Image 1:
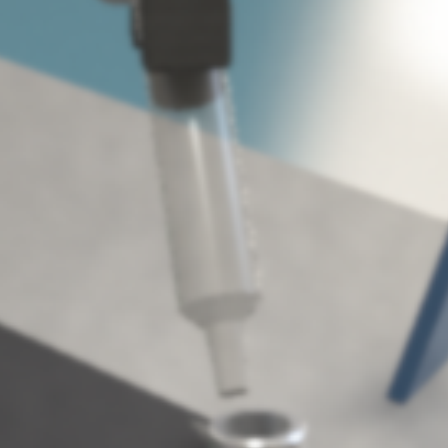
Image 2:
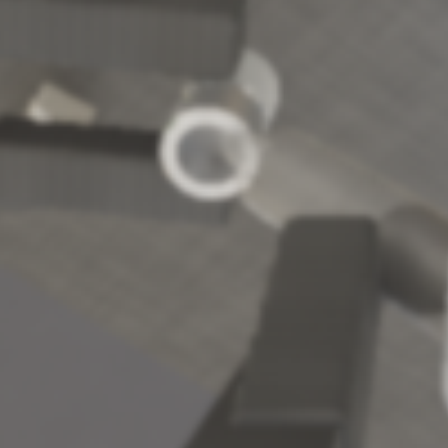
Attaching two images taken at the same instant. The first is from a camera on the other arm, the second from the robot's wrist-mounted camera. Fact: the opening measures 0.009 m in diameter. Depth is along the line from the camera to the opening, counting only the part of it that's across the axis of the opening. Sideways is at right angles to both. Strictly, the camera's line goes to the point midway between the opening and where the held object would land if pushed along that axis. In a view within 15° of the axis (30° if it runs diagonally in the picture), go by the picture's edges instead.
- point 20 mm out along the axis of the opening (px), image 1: [257, 272]
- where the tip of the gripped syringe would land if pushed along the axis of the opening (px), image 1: [234, 412]

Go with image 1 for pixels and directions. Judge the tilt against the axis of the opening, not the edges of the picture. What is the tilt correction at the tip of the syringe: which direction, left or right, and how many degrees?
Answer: Left, 9°

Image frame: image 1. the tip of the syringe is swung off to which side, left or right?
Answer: right
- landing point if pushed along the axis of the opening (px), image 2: [240, 137]

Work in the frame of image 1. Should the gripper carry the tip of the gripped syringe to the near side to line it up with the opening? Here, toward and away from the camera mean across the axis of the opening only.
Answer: yes

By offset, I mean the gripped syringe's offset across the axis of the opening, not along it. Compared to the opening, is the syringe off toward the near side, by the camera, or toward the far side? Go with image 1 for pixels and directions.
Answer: Toward the far side, 4.0 mm.
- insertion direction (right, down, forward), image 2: [0.07, -0.40, 0.91]
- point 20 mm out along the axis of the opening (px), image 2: [181, 225]
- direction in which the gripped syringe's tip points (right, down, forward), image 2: [-0.48, -0.25, 0.84]
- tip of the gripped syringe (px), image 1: [234, 393]
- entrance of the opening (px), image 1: [257, 424]

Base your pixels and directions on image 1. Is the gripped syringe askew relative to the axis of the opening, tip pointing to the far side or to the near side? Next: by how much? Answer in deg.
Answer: near side, 32°
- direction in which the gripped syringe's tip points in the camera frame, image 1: [0.14, 0.98, -0.17]
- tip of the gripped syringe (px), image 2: [237, 146]
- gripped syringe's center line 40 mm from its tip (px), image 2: [394, 243]
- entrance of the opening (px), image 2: [208, 155]
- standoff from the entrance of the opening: 2.8 mm
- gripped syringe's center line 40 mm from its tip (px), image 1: [190, 109]

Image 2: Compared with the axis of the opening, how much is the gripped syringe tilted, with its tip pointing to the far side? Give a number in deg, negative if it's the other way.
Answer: 19
